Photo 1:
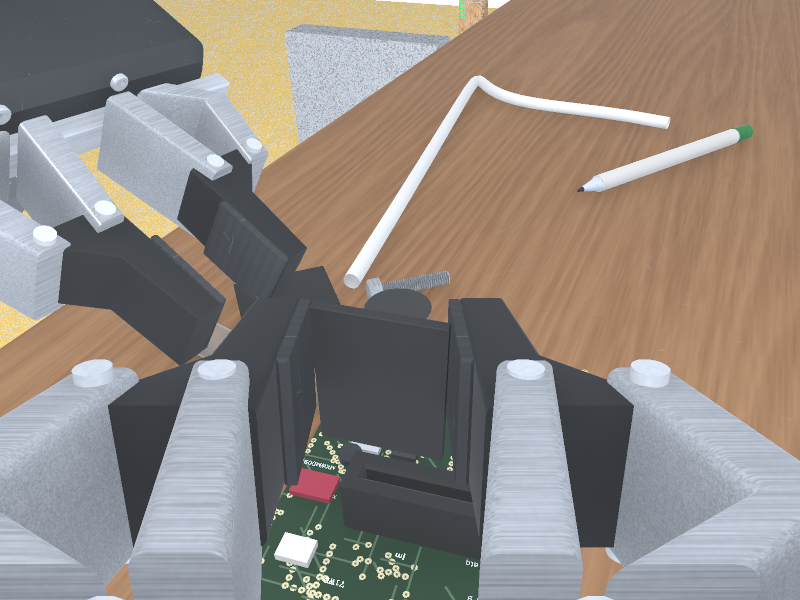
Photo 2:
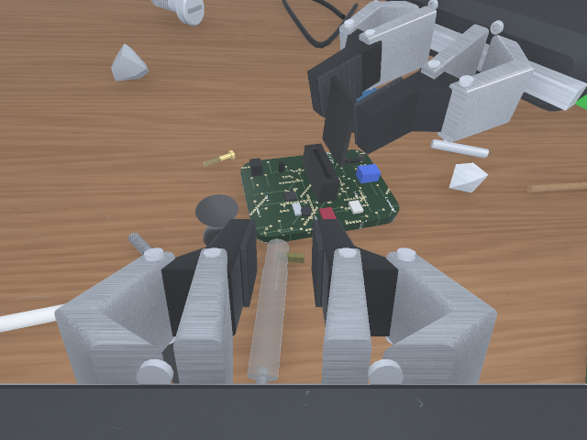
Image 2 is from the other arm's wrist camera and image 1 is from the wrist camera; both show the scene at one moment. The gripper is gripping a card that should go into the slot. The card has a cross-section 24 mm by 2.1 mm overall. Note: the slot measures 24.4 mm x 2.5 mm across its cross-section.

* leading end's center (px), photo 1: (382, 444)
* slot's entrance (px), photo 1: (420, 483)
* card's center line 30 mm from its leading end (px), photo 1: (379, 323)
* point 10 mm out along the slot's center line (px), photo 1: (419, 450)
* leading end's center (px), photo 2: (332, 152)
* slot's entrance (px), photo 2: (321, 162)
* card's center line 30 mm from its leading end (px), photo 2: (343, 93)
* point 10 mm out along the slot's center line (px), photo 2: (324, 147)
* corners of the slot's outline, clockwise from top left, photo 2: (312, 148), (316, 148), (331, 177), (326, 178)
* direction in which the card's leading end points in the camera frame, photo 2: [-0.06, 0.66, 0.74]
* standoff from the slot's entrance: 12 mm
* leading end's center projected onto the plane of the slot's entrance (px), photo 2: (328, 170)
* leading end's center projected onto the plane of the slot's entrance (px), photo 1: (385, 483)

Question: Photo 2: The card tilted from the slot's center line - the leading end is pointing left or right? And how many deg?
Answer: right, 0.7 deg

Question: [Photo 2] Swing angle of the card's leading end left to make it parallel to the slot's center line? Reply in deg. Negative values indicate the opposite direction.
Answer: 0.7

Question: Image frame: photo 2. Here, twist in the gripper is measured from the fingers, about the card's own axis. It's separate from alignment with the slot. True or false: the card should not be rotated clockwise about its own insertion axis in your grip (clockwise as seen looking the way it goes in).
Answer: True

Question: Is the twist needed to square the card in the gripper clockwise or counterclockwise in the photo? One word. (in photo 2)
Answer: counterclockwise

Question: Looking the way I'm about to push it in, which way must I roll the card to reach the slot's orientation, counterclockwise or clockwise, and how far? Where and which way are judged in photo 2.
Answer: Clockwise, 1.6°.

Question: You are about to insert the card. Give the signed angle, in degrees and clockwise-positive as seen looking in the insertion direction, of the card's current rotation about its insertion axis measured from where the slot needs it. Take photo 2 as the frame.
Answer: -1.6°

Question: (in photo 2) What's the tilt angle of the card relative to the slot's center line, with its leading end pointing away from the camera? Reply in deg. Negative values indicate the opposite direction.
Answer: -2.1

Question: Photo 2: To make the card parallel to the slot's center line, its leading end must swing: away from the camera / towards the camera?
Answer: away

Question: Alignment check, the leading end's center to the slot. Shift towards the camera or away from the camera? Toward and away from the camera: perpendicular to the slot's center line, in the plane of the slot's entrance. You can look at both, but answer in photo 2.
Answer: away

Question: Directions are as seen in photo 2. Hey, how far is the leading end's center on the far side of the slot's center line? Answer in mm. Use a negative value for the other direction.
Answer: -6
